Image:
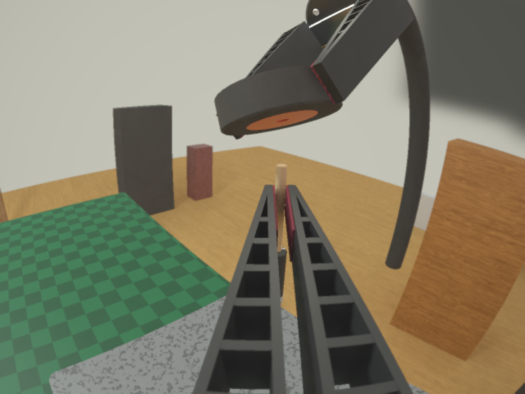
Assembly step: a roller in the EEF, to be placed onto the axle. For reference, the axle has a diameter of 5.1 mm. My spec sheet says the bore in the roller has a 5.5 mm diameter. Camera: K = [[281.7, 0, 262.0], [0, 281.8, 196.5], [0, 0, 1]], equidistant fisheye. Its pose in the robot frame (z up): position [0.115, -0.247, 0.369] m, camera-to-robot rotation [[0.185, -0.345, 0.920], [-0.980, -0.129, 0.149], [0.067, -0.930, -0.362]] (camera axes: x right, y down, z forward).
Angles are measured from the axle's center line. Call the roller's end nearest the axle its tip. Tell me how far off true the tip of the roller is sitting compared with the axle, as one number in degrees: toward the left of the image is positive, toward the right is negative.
-16°

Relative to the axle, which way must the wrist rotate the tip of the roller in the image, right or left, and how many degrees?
Left, 16 degrees

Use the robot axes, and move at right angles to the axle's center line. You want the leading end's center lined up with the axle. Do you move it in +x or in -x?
+x

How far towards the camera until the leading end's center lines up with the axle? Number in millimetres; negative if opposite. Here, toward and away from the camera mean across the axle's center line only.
-7.5

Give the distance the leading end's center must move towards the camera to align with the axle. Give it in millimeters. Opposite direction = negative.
-7.5

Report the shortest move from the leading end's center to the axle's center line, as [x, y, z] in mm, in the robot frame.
[7.6, 0.1, 0.0]

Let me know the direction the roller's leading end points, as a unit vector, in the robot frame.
[-0.22, -0.33, -0.92]

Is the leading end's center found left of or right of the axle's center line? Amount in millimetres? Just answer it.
0.7 mm left

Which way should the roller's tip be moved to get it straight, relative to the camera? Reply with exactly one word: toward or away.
away
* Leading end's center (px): (282, 120)
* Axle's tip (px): (281, 165)
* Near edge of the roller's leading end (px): (277, 108)
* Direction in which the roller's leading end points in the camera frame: [0.22, 0.97, 0.09]
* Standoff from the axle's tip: 21.1 mm
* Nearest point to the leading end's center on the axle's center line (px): (284, 119)
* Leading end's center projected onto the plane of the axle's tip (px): (280, 169)
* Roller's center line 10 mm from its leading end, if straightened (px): (283, 97)
